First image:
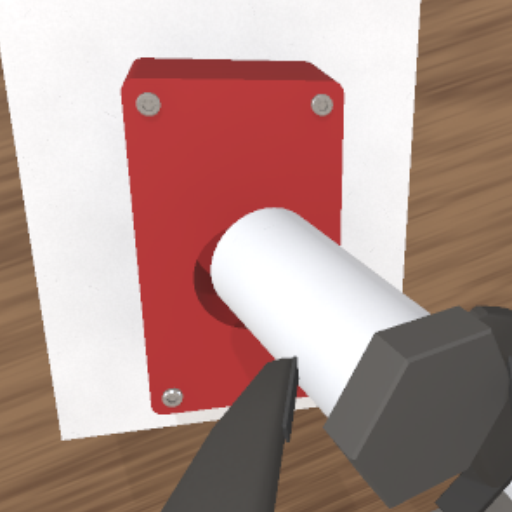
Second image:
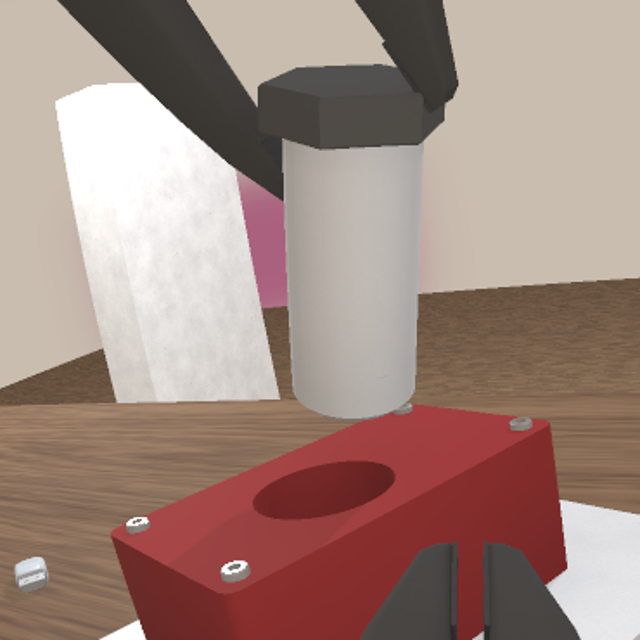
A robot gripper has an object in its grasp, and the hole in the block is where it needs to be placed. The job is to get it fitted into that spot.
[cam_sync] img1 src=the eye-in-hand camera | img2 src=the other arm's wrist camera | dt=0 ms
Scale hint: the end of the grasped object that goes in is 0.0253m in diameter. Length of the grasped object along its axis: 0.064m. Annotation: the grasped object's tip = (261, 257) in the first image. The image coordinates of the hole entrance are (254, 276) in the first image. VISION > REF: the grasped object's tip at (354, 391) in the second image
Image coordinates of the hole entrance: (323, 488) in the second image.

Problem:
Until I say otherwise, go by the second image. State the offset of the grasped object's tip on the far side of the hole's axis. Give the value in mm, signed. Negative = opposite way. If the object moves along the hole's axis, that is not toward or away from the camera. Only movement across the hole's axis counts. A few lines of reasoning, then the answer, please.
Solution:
The second image: tip at (354, 391), hole at (323, 488)
The first image: tip at (261, 257), hole at (254, 276)
Let g be the gap along the axis, d the offset away from the second image's camera, and s the offset to the right in the second image
s ≈ 10.2 mm
In the second image it looks 18.1 mm out along the axis: 0.94 g + 0.35 d - 0.01 s = 18.1
In the first image it looks -4.0 mm out along the axis: 0.42 g - 0.66 d - 0.62 s = -4.0
Solving: g = 16.7 mm, d = 7.1 mm
So: +7.1

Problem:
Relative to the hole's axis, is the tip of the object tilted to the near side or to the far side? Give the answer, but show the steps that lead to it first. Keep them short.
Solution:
If it were straight, the object would be seen about 76° from end-on
It's seen about 58° from end-on
Its tail end leans 76 - 58 = 18° to the near side, so its tip points to the far side
So: far side

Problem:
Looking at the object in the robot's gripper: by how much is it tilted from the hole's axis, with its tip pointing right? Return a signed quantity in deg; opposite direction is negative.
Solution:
-8

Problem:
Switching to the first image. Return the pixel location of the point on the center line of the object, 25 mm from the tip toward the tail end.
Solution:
(316, 307)

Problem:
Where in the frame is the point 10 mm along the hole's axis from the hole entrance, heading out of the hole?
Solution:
(258, 293)

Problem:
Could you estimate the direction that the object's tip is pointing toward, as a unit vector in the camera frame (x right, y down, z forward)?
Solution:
[-0.59, -0.39, 0.70]

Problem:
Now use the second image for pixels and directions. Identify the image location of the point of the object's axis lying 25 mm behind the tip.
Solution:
(352, 281)

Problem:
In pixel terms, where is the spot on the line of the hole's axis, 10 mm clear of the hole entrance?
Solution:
(313, 442)

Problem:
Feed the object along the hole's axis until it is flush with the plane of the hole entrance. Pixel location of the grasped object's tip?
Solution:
(368, 466)

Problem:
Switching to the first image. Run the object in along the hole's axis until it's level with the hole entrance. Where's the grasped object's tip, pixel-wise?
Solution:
(254, 231)

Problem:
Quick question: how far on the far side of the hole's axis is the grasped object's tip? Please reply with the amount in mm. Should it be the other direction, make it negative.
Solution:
-12.1

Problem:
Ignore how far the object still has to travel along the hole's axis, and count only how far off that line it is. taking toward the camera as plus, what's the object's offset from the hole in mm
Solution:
+12.1 mm
